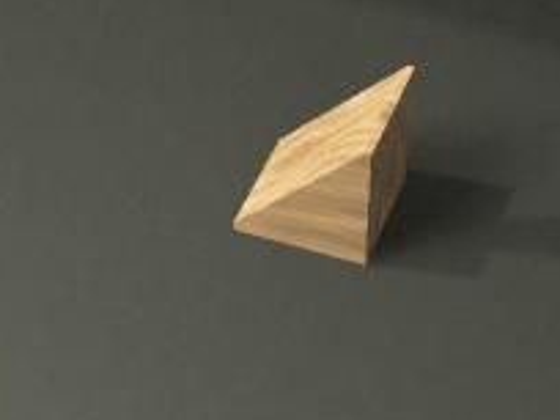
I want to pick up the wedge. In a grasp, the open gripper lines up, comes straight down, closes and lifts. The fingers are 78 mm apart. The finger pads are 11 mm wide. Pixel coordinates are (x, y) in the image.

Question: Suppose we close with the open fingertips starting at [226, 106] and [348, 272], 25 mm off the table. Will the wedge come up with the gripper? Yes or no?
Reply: No
